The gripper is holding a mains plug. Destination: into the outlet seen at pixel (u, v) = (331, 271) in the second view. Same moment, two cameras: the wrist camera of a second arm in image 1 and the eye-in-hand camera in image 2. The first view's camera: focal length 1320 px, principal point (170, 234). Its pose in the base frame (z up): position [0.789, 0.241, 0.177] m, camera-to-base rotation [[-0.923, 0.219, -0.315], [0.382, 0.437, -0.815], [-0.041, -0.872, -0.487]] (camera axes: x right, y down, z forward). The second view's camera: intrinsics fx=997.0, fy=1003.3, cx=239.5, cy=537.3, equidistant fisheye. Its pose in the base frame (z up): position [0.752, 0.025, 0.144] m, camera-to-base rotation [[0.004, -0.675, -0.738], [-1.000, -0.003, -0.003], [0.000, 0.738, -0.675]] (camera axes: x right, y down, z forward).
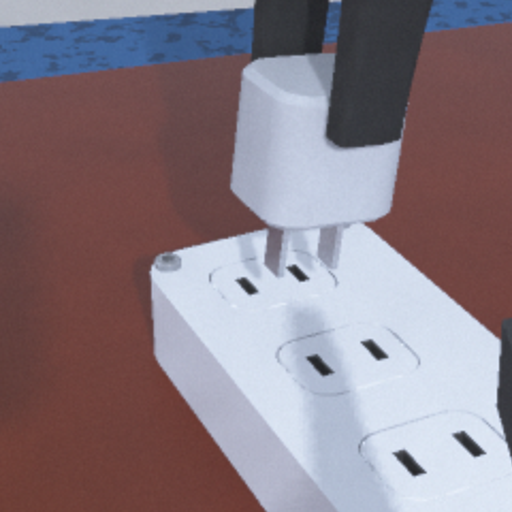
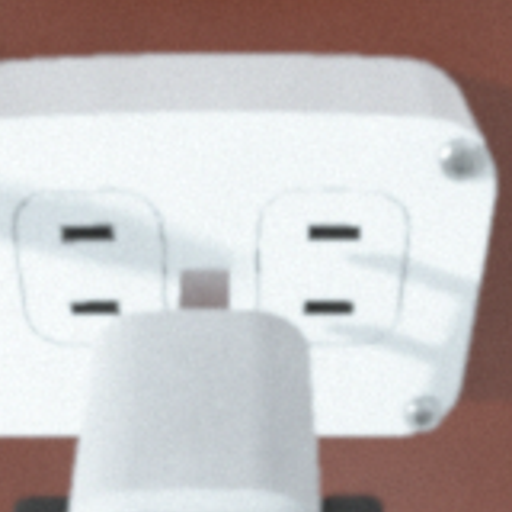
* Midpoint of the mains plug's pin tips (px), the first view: (300, 268)
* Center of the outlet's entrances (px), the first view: (272, 279)
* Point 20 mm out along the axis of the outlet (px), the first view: (272, 201)
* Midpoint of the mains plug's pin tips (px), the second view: (207, 308)
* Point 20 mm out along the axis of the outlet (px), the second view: (342, 355)
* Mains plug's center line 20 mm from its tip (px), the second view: (203, 422)
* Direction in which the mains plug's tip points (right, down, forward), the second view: [0.00, -0.82, 0.58]
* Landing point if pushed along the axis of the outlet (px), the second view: (209, 257)
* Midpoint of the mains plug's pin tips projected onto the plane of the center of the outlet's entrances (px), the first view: (299, 319)
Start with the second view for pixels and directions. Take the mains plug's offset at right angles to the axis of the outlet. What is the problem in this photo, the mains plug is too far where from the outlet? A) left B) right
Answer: A
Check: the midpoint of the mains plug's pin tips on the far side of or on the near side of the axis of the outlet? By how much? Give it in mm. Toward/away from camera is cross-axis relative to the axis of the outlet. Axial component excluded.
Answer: 3 mm to the near side
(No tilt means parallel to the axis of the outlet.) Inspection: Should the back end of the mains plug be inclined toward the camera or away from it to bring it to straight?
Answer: The back end should be inclined 7° toward the camera.
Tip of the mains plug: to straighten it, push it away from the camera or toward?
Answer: Away
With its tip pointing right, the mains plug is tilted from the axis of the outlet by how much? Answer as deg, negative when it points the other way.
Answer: 1
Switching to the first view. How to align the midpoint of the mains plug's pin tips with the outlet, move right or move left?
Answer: Left
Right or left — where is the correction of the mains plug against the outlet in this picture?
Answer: Left
